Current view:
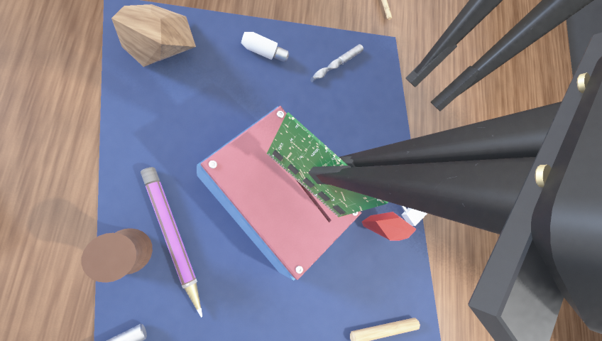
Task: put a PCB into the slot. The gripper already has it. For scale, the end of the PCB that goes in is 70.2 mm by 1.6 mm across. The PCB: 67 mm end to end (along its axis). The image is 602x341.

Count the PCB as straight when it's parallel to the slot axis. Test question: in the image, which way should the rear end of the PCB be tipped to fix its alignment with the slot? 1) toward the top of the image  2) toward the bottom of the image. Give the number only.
2

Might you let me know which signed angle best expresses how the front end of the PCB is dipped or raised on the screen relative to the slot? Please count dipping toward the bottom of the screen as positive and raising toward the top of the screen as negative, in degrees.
+9°

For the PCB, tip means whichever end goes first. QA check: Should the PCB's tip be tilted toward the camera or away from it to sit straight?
The tip should be tilted 5° toward the camera.

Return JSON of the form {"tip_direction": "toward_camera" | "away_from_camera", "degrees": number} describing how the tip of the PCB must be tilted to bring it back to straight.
{"tip_direction": "toward_camera", "degrees": 5}

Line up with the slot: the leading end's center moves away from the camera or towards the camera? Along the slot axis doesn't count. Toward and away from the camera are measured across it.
away

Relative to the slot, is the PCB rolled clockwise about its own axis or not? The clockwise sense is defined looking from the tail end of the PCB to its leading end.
no

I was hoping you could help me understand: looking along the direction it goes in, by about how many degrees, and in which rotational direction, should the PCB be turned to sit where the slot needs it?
8° clockwise
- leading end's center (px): (303, 184)
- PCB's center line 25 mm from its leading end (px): (313, 176)
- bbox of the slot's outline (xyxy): [272, 147, 331, 222]
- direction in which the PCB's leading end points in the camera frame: [-0.26, 0.26, 0.93]
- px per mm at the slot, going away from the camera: 1.2
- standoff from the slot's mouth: 8.6 mm
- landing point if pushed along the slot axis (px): (298, 185)
